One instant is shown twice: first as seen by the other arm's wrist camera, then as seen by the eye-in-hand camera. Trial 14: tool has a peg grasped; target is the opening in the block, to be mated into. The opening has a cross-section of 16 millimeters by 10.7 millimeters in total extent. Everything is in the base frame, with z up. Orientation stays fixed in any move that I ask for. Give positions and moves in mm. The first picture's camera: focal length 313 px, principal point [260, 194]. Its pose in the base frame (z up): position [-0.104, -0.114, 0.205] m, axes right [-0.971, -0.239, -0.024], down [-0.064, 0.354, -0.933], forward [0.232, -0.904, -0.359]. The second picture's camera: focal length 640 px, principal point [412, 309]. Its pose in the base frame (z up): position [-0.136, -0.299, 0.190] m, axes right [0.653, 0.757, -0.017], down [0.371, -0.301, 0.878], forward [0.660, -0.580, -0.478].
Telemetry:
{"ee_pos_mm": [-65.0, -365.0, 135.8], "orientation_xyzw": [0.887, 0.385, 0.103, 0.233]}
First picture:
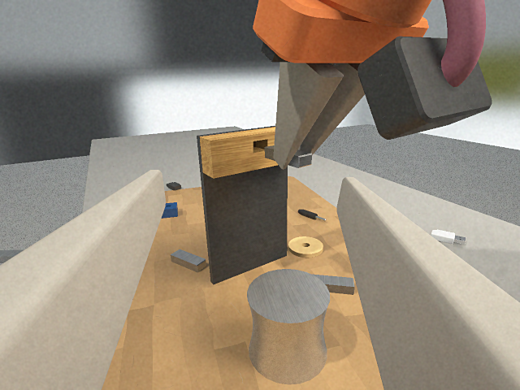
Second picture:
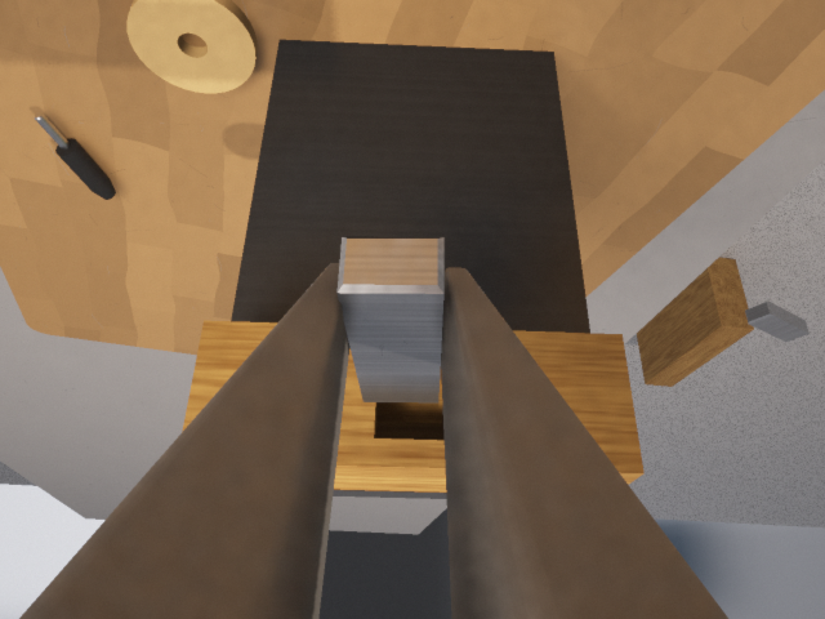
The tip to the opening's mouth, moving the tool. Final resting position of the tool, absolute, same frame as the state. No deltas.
[-54.2, -371.5, 138.5]
